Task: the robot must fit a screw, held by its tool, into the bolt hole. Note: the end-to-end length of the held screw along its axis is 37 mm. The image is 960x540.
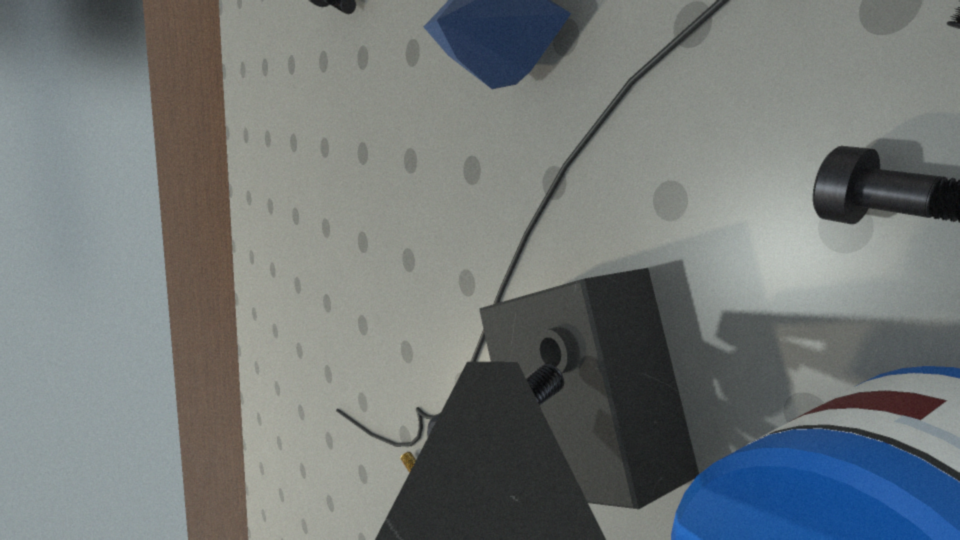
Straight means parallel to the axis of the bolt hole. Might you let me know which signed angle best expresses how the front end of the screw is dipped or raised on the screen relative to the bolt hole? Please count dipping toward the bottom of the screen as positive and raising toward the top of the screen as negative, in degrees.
-13°
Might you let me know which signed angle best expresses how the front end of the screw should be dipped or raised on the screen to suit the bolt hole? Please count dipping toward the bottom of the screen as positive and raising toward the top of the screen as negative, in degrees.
+13°
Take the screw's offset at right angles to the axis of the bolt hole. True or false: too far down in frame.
True
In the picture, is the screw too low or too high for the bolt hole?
It's too low in the picture.
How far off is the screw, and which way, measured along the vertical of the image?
6.3 mm toward the bottom
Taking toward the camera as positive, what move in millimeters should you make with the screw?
-4.7 mm
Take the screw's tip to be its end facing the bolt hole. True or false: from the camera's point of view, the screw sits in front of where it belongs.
True
